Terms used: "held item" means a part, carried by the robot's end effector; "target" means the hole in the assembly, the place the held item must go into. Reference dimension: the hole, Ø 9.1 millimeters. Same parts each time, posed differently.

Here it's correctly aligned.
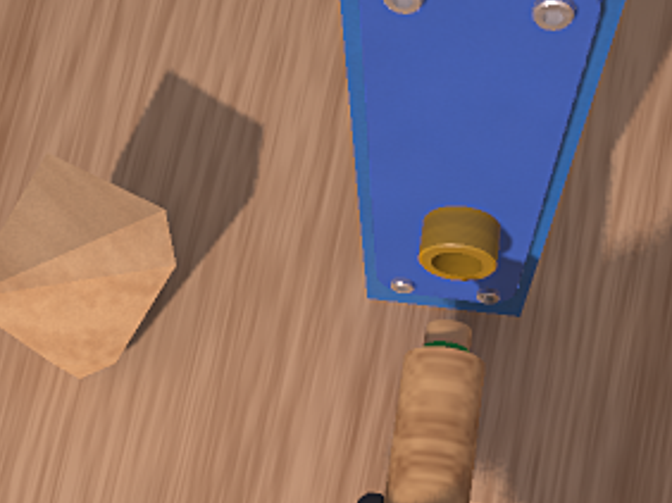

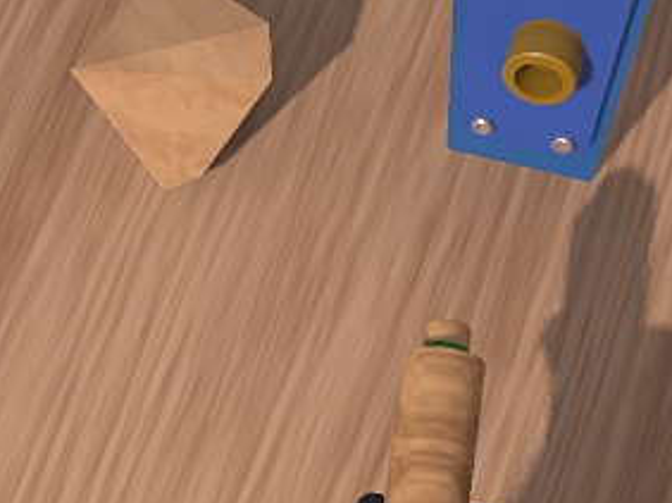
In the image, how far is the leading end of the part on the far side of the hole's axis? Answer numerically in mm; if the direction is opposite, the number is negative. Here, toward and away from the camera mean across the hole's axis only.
-2
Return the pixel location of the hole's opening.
(538, 81)
